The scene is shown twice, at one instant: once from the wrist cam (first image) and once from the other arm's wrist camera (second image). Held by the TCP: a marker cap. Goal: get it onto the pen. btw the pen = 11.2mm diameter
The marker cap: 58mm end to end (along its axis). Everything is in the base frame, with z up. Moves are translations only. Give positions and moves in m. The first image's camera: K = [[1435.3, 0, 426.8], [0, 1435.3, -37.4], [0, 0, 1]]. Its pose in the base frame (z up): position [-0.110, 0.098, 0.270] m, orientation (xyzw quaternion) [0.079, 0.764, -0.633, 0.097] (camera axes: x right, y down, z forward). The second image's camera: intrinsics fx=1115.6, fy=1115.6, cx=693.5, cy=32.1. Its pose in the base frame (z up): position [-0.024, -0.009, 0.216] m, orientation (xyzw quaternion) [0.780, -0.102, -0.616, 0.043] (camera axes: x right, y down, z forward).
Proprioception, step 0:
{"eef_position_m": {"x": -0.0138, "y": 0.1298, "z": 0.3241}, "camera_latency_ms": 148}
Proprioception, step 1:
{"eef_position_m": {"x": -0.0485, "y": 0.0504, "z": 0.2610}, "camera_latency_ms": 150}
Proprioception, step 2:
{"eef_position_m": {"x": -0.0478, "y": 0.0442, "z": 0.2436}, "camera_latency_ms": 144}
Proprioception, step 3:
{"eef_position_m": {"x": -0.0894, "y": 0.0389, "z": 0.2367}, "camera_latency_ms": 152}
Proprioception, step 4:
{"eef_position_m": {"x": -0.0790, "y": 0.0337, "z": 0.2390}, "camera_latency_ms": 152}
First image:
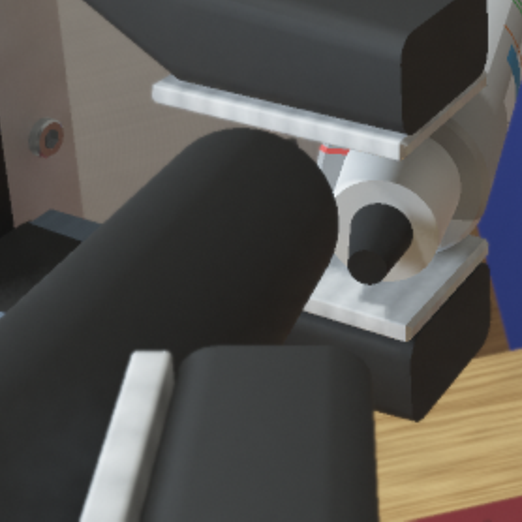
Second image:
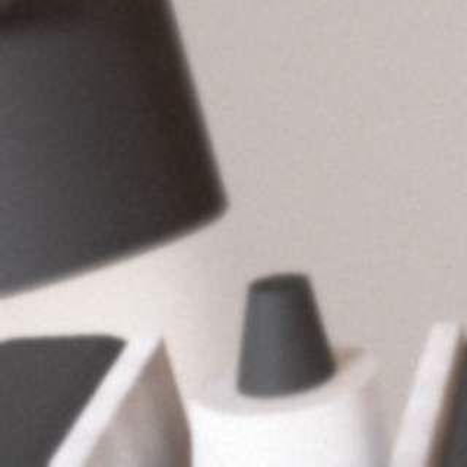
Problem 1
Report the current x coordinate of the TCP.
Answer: -0.0790
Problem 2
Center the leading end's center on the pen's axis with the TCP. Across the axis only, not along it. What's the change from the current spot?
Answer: {"x": -0.0065, "y": 0.0003, "z": -0.0086}
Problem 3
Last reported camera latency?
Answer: 152 ms
